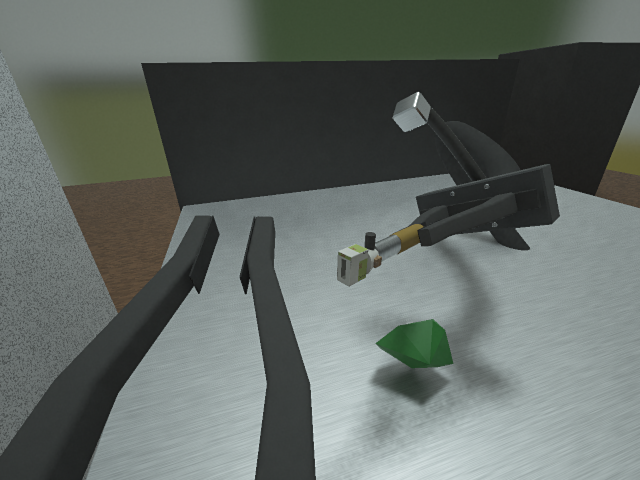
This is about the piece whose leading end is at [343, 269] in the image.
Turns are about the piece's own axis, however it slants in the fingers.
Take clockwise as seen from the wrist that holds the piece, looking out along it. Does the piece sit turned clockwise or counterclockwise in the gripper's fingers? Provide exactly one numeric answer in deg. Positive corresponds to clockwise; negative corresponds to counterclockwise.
-24

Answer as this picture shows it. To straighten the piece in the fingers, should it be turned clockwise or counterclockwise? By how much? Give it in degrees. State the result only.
counterclockwise, 24°

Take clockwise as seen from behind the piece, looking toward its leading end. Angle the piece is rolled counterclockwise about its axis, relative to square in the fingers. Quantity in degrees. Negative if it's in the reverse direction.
24
